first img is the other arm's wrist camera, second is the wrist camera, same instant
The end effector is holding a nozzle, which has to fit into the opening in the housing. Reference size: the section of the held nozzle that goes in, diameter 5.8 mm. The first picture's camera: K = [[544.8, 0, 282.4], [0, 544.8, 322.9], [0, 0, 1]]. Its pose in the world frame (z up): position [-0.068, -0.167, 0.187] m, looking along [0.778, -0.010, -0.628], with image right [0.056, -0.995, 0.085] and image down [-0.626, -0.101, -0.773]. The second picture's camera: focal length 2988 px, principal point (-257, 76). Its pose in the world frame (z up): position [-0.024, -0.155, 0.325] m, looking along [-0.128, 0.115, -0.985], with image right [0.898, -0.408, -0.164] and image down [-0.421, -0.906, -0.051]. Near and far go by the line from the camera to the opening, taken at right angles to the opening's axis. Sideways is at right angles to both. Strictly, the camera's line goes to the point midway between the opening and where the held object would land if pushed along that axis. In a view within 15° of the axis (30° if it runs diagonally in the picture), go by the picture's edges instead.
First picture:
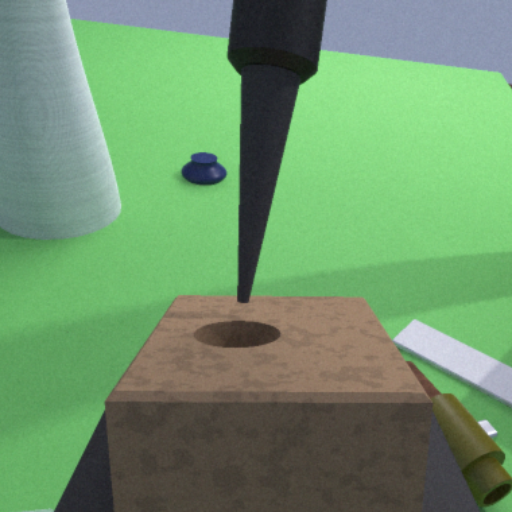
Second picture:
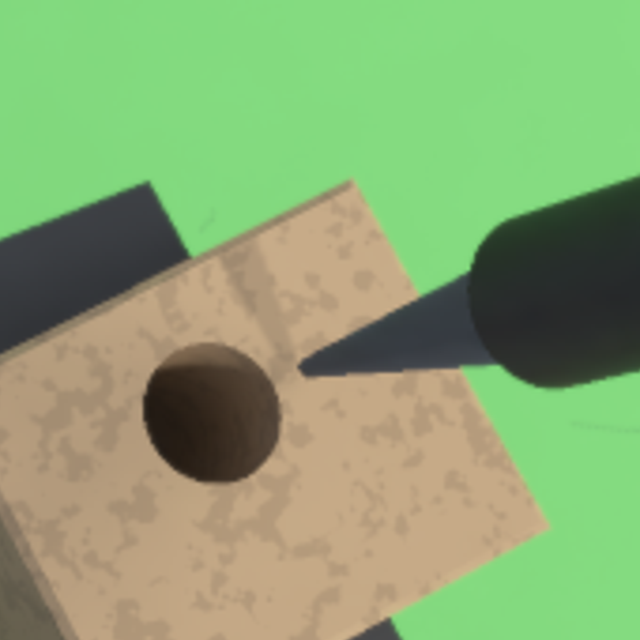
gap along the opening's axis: 1.4 mm
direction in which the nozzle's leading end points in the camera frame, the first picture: [-0.13, 0.98, 0.14]
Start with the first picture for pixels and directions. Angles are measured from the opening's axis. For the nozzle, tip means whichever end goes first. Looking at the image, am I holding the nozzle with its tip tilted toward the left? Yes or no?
Yes
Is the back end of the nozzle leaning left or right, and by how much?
Right, 7°
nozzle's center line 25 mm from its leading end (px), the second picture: (565, 295)
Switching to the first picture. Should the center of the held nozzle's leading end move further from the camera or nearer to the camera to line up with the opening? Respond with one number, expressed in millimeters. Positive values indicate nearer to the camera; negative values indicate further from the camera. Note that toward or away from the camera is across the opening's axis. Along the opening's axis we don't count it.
5.8
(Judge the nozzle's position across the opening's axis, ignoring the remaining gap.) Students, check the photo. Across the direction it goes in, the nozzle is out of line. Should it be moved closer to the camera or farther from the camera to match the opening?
Closer
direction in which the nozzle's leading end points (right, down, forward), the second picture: [-0.33, 0.23, 0.91]
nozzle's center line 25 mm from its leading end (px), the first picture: (274, 45)
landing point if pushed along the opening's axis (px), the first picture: (242, 316)
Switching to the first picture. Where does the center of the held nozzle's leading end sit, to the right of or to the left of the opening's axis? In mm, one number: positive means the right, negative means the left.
0.6
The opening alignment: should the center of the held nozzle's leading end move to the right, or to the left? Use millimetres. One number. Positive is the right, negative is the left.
-0.6
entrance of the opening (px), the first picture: (237, 333)
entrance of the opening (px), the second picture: (212, 413)
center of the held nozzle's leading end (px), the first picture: (242, 302)
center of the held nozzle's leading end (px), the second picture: (307, 367)
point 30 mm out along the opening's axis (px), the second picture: (401, 301)
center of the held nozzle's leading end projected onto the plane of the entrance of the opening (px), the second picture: (299, 372)
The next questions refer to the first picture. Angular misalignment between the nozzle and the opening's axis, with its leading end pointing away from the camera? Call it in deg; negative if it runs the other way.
-8
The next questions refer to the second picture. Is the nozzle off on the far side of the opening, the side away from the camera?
Yes
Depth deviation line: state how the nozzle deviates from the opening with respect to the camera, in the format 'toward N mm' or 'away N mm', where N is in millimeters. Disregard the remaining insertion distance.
away 5.8 mm
